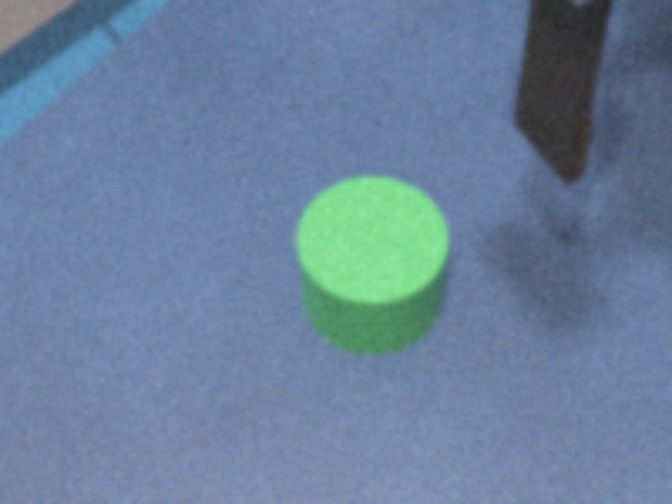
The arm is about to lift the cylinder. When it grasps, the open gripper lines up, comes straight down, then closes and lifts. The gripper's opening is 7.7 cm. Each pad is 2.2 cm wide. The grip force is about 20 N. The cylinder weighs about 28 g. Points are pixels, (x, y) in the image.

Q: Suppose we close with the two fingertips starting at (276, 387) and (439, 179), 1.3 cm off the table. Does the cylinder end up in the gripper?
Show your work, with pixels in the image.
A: Way in: clear.
The fingers overlap it by 1.4 cm from their tips.
Width at the pads: 3.7 cm
Once gripped, the pads press on it head-on.
Weight: about 28 g
Center of mass: (372, 266), 0.1 cm horizontally from the middle of where it's gripped
The pads can hold that.
Answer: Yes.
